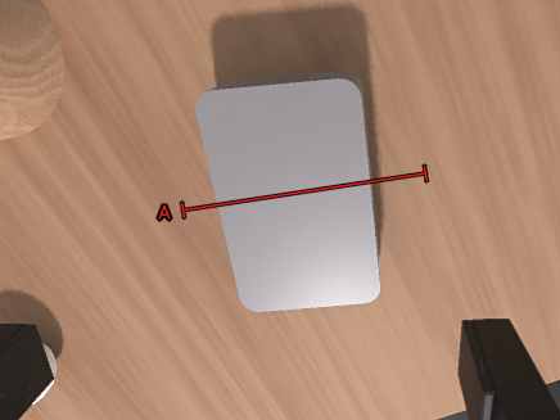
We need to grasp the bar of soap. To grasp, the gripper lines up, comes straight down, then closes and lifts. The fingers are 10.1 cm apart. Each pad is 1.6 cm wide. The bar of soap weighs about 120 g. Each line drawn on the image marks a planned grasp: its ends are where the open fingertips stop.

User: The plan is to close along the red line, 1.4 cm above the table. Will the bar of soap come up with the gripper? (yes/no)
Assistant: yes
